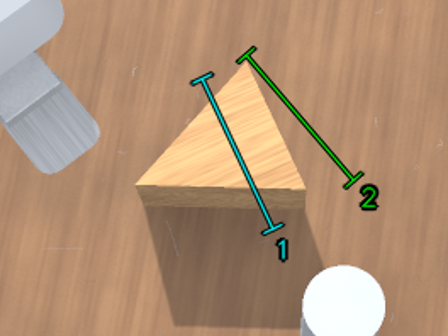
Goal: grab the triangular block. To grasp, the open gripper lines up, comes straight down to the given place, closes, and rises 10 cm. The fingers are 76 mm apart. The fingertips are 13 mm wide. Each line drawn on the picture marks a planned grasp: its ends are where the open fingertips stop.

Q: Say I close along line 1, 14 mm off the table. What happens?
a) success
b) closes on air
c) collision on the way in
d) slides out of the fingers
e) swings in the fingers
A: a
